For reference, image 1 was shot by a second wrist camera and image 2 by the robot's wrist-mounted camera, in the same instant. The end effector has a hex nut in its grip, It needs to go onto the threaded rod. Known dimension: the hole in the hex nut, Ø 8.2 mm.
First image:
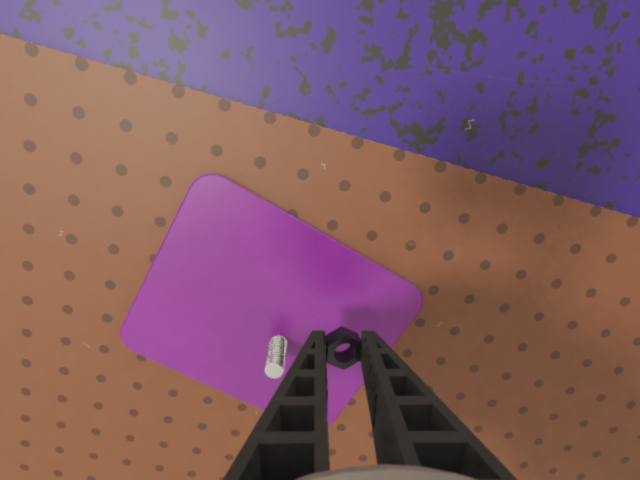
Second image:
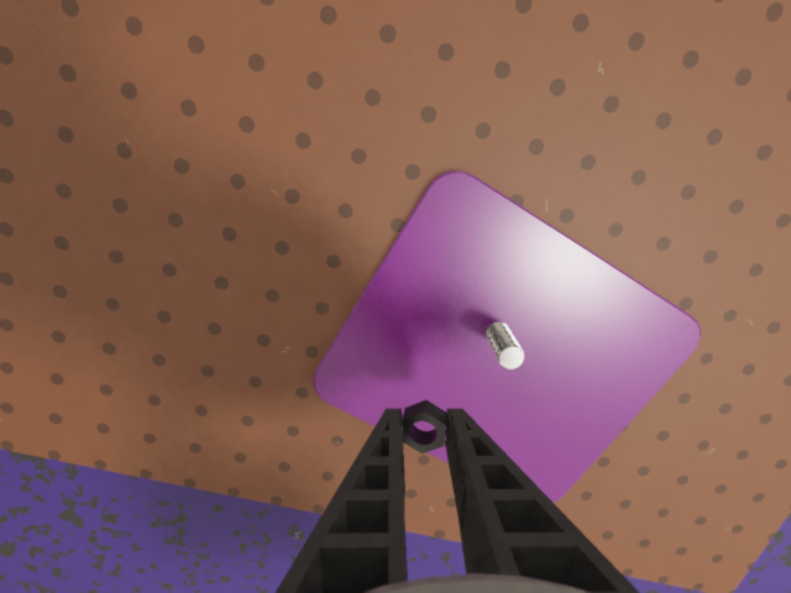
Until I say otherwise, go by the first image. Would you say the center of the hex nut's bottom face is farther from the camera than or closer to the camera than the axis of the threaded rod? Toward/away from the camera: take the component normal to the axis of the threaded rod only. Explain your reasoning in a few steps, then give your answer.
The first image: leading end at (340, 342), threaded rod at (274, 371)
The second image: leading end at (425, 419), threaded rod at (511, 358)
Let g be the gap along the axis, d the offset away from the first image's camera, and s the offset to the right in the first image
s ≈ 25.8 mm
In the first image it looks -13.2 mm out along the axis: 0.63 g + 0.77 d - 0.1 s = -13.2
In the second image it looks 4.9 mm out along the axis: 0.51 g - 0.73 d - 0.46 s = 4.9
Solving: g = 6.1 mm, d = -18.7 mm
Answer: Closer
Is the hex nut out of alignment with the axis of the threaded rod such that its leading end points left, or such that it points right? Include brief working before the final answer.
Leading end at (340, 342)
10 mm back along its center line: (347, 358)
If it were straight, that would be at (342, 359)
The difference has a component of 4.9 px right
At about 2.81 px/mm, that's 4.9 / 2.81 = 1.7 mm
Its back end leans asin(1.7 / 10) = 10° that way, so its leading end points left
Answer: Left
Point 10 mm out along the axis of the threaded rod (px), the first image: (271, 388)
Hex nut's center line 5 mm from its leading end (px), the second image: (423, 429)
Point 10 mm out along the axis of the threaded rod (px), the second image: (520, 374)
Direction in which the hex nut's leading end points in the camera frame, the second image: [0.16, -0.34, 0.93]
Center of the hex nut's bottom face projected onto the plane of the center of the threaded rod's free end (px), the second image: (424, 408)
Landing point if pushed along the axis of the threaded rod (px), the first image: (339, 333)
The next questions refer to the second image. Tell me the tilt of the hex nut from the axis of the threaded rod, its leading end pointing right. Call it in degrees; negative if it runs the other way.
10
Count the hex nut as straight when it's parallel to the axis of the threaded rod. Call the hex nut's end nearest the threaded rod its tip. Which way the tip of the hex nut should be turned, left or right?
It should be turned to the left.
